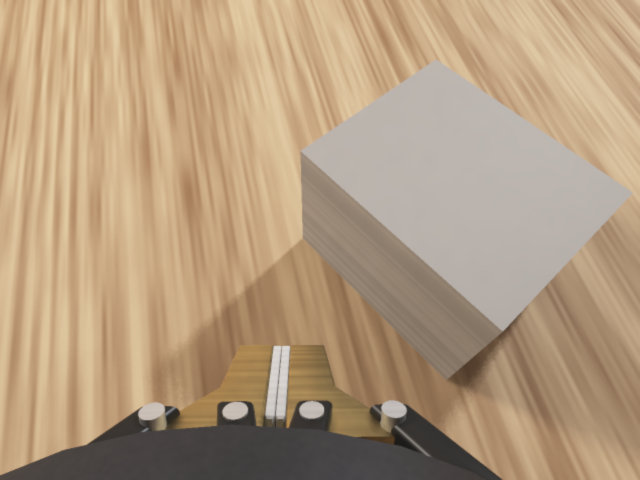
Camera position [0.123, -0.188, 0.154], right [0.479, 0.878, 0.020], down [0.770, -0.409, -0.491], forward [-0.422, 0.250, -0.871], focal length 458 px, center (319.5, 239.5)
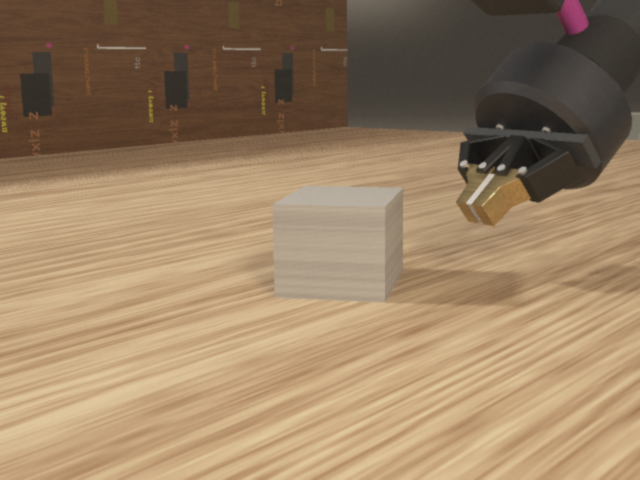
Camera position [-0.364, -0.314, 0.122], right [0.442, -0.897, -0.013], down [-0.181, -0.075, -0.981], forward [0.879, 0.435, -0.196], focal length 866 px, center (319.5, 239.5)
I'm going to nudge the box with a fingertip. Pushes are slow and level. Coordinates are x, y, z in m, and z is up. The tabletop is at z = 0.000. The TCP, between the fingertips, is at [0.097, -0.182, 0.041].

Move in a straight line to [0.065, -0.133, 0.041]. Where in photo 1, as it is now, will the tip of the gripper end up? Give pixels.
[382, 199]

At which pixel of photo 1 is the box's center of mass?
[441, 219]

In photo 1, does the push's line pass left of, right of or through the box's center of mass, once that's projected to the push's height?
Left of it

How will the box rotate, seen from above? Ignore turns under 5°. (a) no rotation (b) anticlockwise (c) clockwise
c

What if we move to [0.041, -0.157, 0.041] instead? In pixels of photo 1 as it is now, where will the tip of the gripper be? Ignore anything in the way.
[274, 173]

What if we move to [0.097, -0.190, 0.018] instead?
[259, 407]

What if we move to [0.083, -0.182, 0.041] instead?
[258, 324]
